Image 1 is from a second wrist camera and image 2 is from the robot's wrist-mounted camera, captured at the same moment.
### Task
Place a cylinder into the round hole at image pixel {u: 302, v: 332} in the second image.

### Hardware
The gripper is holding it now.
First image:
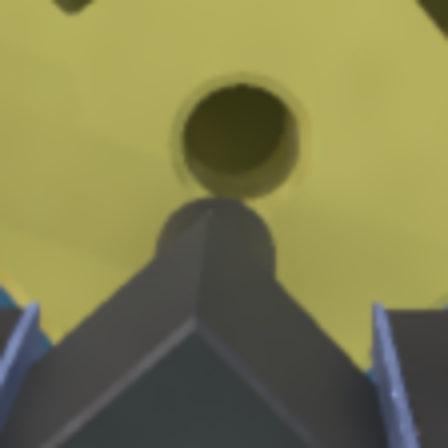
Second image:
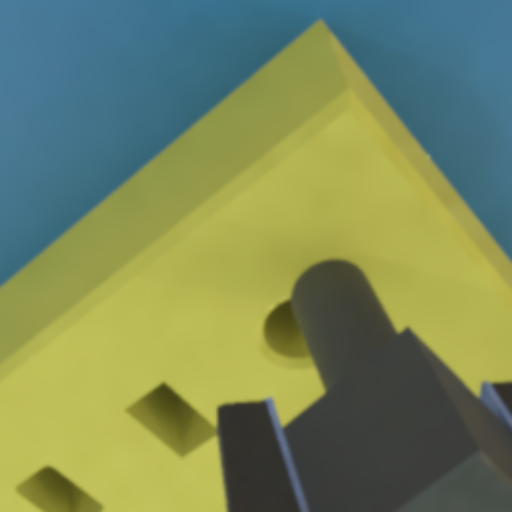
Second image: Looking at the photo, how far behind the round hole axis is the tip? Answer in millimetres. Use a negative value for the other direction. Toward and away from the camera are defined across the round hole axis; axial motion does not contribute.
-8.8

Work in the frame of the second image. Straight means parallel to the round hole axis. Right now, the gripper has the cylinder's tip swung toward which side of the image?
Left

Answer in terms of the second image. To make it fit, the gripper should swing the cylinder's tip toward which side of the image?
Right

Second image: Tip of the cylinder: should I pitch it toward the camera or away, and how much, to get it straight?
Toward, 4°

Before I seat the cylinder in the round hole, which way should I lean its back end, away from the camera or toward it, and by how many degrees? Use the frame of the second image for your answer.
Away from the camera, by 4 degrees.
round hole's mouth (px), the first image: (241, 144)
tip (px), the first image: (215, 253)
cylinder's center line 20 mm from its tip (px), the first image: (208, 322)
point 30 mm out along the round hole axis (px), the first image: (261, 190)
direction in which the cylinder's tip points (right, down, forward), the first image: [0.00, -0.27, 0.96]
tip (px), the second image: (330, 295)
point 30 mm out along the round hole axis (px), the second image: (331, 464)
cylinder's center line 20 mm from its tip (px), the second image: (364, 367)
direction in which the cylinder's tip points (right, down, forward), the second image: [-0.07, -0.56, 0.83]
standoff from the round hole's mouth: 5.1 mm
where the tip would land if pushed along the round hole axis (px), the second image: (324, 276)
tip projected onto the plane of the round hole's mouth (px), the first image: (213, 243)

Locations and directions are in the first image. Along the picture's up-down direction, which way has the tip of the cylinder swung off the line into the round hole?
Upward
